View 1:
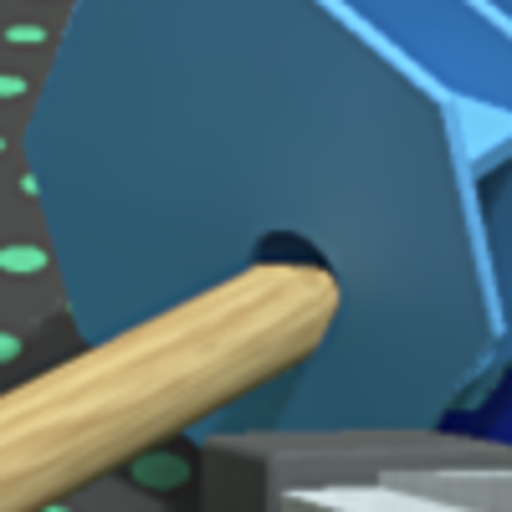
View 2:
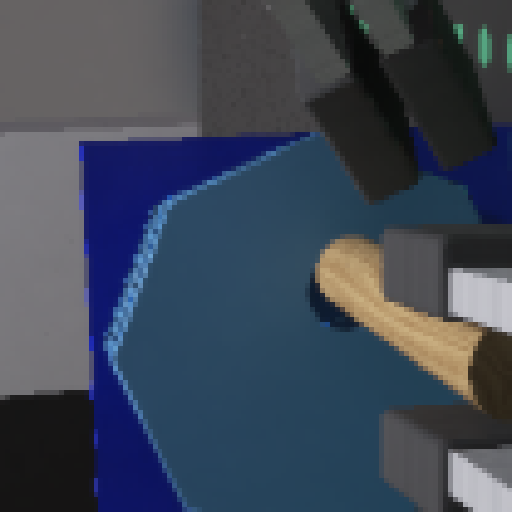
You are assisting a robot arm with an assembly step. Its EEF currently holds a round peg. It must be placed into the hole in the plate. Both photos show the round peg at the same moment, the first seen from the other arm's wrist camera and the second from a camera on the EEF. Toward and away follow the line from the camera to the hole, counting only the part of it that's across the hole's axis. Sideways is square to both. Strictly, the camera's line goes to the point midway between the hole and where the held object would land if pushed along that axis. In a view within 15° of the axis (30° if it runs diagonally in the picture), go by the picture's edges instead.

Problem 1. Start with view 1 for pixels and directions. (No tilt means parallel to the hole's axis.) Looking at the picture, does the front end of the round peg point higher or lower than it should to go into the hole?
lower
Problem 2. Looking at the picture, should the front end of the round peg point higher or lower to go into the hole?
higher
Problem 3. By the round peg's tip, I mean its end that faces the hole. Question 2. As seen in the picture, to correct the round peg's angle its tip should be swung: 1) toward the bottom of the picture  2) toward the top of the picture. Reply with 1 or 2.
2
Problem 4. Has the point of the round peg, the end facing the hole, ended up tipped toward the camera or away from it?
Toward the camera
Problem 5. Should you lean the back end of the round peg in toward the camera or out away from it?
toward
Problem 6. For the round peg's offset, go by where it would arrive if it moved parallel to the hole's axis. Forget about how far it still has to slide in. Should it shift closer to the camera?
No
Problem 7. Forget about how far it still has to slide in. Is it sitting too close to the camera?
Yes
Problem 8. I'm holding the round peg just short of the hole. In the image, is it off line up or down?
down
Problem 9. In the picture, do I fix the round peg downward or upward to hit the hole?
Fix it upward in the picture.
